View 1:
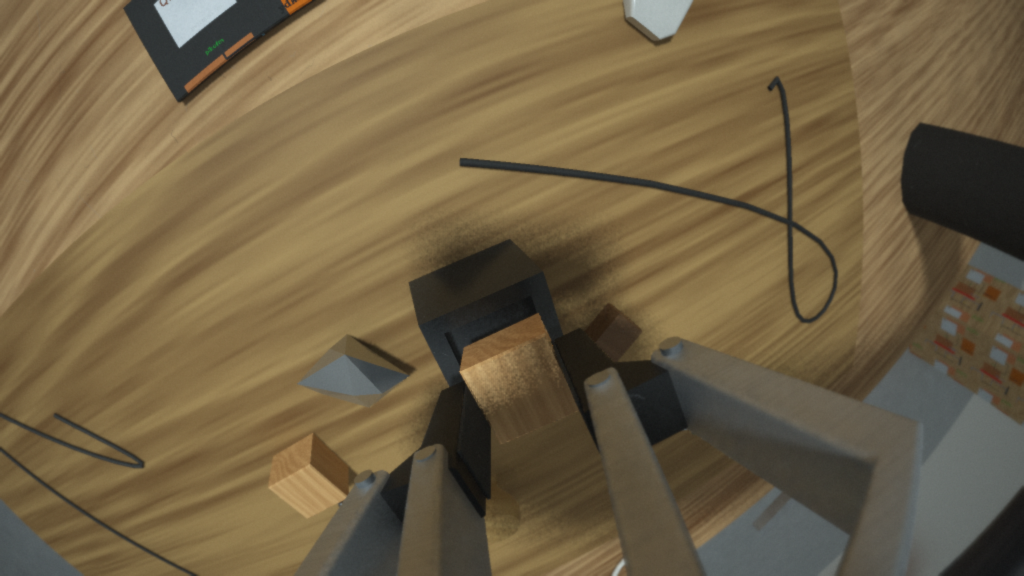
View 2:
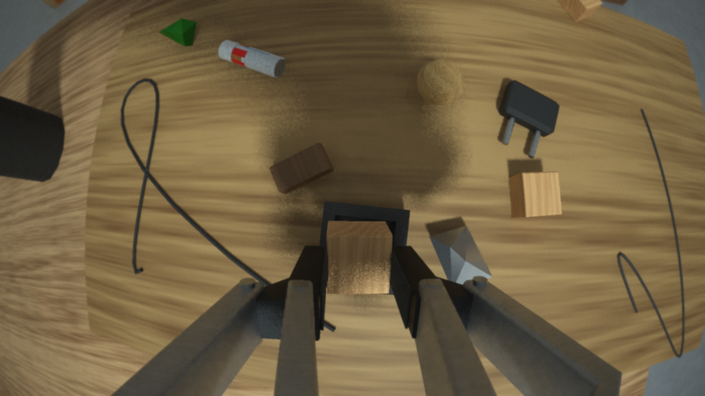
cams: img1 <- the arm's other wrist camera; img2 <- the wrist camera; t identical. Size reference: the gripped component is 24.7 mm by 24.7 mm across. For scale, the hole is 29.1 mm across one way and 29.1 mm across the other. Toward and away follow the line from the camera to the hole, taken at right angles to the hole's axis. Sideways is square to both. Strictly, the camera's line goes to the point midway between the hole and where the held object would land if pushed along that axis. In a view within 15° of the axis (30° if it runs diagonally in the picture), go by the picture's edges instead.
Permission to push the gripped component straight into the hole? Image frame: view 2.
Not yet. Tilt the gripped component's rear end 7.7° left and 16.4° up in the image, pivoting on its leading end. Twist it 4.9° clockwise, as seen from its rear end. Shift the gripped component 2.2 mm right. Then guide it straight in.
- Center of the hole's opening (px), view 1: x=502, y=351
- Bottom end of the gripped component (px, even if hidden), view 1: x=518, y=364
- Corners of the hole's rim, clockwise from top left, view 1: x=444, y=333, x=531, y=295, x=555, y=366, x=477, y=401
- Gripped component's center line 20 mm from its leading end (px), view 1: x=522, y=391
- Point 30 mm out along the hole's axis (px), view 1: x=533, y=406
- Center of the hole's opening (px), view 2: x=362, y=248
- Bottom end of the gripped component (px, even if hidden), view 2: x=356, y=247
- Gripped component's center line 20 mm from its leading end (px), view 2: x=358, y=265
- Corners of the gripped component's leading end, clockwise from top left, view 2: x=329, y=222, x=383, y=222, x=380, y=271, x=329, y=271
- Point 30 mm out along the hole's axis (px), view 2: x=357, y=254
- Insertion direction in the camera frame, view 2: [0.10, 0.09, 0.99]
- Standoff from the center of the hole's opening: 8.6 mm
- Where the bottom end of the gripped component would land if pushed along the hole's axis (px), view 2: x=357, y=246
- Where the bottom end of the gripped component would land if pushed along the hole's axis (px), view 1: x=510, y=350
